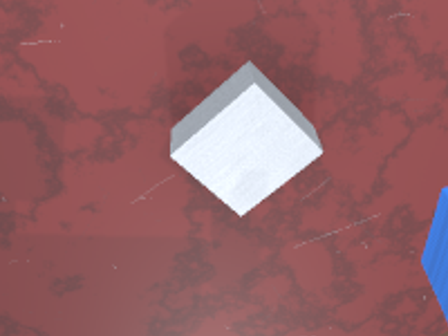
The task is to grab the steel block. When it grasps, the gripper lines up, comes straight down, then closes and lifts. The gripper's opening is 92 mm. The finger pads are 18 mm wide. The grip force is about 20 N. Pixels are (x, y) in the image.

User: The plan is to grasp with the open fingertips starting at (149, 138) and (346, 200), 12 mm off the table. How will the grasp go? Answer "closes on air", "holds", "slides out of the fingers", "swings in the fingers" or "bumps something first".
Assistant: holds
